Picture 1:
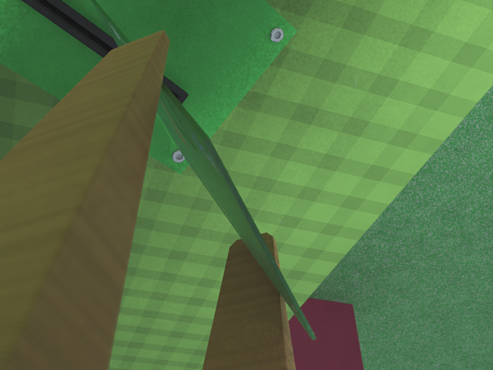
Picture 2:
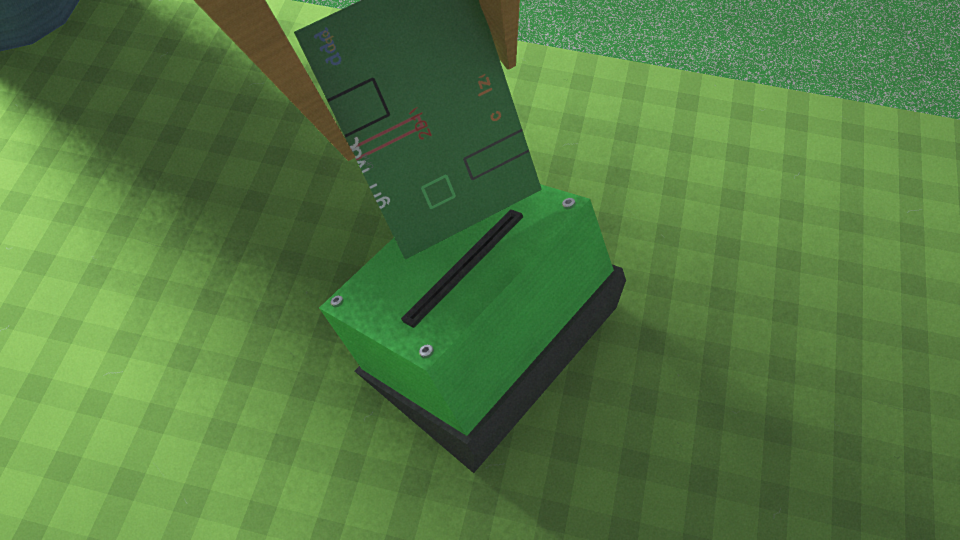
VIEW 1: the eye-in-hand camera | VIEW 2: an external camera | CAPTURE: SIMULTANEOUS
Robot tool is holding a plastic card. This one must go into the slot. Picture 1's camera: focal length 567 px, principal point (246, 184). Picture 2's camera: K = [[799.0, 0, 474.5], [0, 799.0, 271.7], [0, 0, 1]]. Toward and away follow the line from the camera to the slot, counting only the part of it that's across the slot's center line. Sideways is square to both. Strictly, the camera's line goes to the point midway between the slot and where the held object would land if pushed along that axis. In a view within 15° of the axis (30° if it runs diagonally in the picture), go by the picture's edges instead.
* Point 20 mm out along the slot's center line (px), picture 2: (442, 223)

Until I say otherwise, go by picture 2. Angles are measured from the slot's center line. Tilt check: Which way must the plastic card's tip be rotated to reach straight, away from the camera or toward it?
The tip must be rotated 2.2° away from the camera.
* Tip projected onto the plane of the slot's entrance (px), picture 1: (133, 70)

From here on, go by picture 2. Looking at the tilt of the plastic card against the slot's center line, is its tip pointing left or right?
Left

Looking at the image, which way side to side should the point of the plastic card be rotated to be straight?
Right
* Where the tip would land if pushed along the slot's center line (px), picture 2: (484, 246)
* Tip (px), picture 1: (140, 82)
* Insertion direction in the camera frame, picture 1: [-0.36, -0.47, 0.81]
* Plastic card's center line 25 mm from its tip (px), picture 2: (450, 166)
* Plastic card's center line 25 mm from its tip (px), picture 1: (166, 116)
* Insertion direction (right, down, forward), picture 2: [0.34, 0.69, 0.64]

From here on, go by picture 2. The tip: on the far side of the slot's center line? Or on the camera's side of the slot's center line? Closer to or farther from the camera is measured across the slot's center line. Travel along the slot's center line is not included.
Far side

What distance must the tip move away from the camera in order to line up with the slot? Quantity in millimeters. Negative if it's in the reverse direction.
-4.3
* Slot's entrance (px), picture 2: (463, 264)
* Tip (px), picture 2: (473, 224)

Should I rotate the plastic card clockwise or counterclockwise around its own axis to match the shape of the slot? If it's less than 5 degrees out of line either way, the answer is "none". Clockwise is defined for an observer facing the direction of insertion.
Counterclockwise
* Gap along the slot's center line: 10.7 mm
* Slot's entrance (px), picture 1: (107, 48)

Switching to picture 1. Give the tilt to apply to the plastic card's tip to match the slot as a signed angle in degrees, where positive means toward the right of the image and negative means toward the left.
+1.9°

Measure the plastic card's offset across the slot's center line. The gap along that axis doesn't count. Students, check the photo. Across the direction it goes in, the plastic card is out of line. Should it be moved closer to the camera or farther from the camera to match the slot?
Closer

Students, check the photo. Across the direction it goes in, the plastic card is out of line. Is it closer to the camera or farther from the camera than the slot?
Farther

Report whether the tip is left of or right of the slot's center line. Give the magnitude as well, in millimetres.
3.2 mm right

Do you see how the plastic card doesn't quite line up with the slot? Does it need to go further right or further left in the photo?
It needs to go further left.

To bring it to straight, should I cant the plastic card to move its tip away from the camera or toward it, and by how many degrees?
Tip away from the camera, 2.8°

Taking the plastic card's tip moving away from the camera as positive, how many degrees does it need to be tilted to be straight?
2.8°
